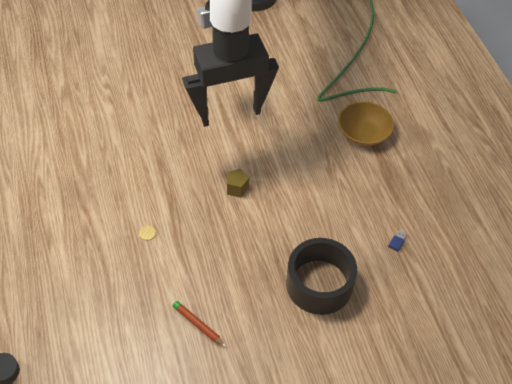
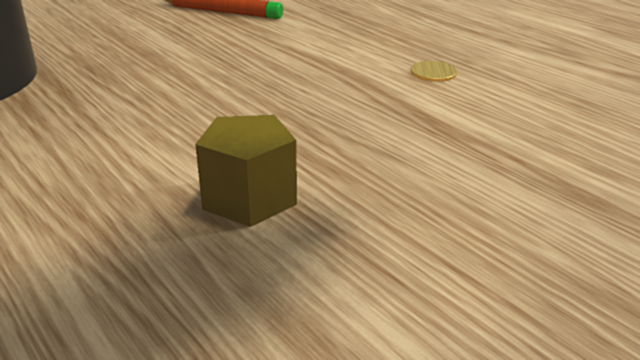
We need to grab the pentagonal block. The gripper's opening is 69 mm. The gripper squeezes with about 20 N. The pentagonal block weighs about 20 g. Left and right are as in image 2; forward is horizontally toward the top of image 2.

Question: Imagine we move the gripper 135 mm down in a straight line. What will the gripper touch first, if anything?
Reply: The table
